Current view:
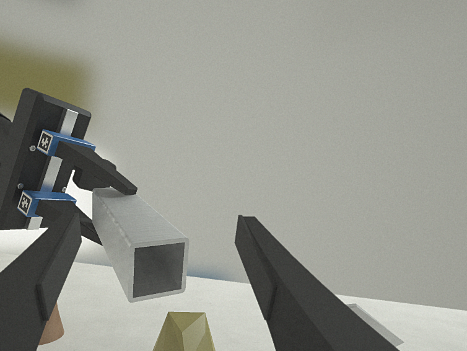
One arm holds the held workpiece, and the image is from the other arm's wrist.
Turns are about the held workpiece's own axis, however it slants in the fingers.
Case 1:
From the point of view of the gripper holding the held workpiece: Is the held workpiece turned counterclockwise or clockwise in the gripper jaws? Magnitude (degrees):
clockwise, 18.0 degrees

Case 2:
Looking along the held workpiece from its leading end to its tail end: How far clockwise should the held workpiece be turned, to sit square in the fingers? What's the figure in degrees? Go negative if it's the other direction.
+18.0

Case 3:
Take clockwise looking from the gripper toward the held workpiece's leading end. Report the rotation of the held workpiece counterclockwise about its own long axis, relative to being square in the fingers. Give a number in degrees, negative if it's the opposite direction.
-18.0

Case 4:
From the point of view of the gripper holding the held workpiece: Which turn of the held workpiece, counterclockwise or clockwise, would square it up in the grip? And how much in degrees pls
counterclockwise, 18.0 degrees
